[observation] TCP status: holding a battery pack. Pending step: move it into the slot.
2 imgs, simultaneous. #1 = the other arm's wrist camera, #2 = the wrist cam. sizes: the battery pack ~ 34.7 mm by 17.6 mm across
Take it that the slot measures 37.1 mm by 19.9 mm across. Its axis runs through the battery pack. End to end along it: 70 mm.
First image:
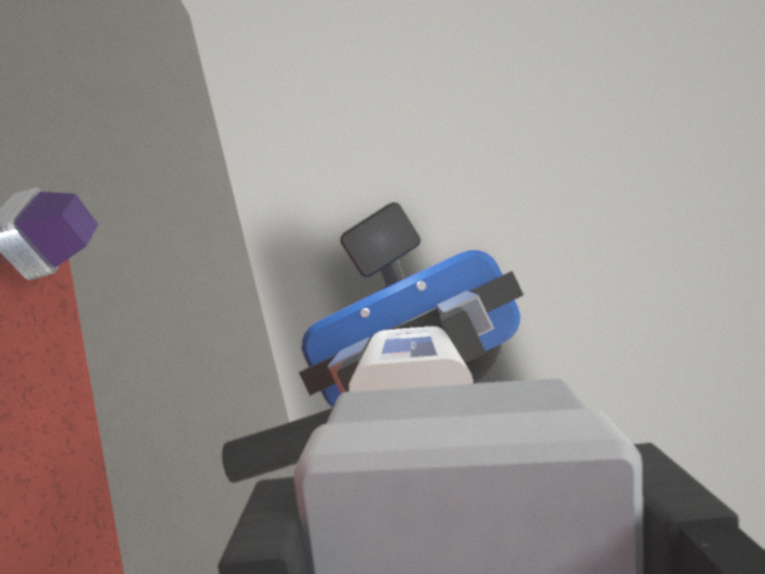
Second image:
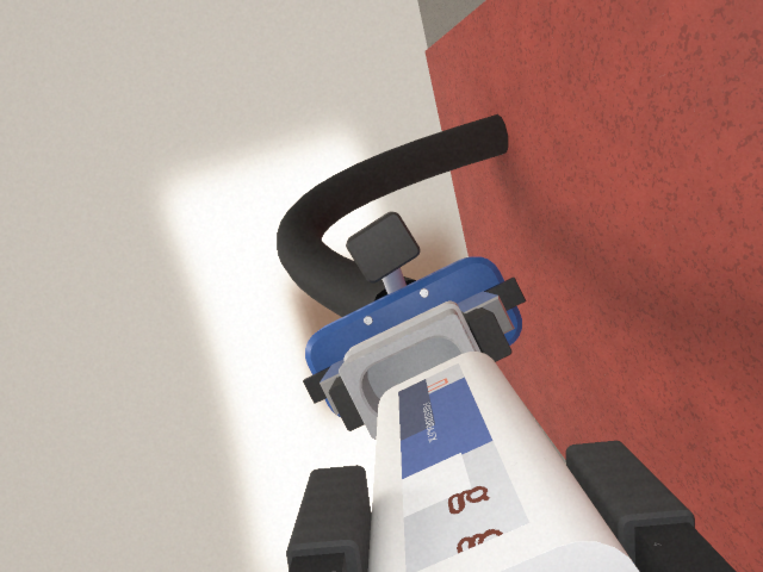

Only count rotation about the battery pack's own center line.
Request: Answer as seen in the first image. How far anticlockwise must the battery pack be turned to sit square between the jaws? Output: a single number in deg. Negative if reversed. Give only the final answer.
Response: 21
